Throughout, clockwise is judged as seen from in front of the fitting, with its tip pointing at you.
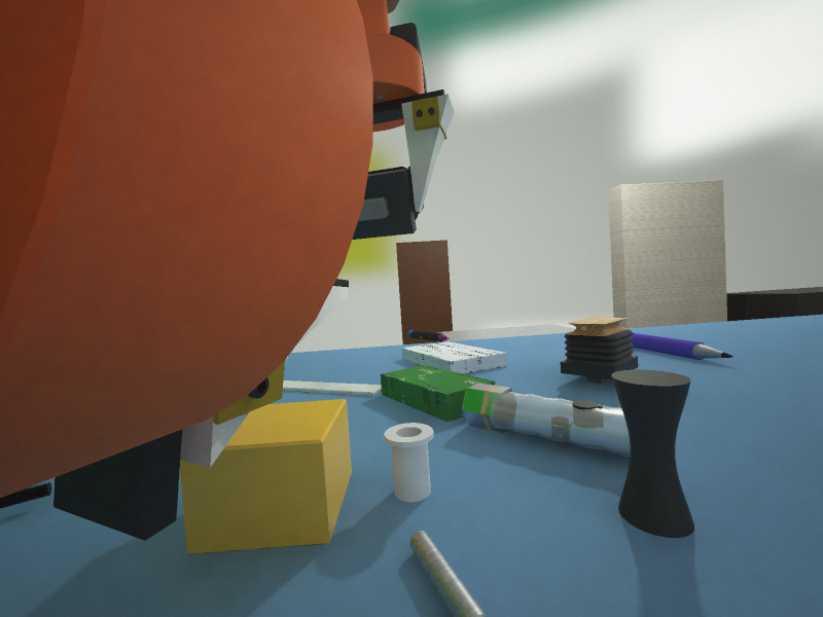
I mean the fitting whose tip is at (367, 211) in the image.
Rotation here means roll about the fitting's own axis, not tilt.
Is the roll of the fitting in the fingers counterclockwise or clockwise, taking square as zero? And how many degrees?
0°
